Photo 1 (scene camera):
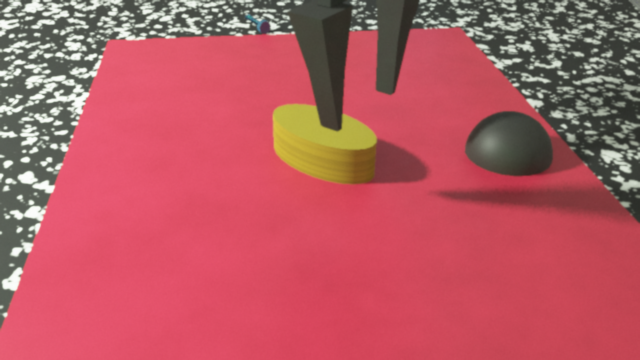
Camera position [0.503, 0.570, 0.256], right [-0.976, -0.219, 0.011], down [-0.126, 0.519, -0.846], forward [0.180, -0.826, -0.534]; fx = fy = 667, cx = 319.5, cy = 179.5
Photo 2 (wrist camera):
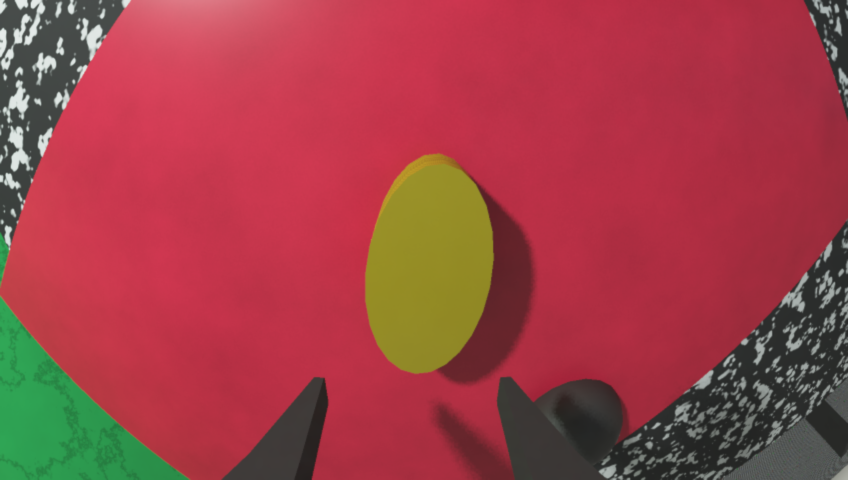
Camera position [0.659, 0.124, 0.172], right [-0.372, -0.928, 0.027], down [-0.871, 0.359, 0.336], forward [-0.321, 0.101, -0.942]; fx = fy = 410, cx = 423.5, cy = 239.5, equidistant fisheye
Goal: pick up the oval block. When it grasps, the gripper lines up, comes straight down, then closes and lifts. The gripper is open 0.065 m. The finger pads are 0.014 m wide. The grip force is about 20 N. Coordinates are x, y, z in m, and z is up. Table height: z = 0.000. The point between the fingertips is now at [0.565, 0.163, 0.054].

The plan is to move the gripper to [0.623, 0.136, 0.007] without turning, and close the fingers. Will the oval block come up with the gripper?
Yes
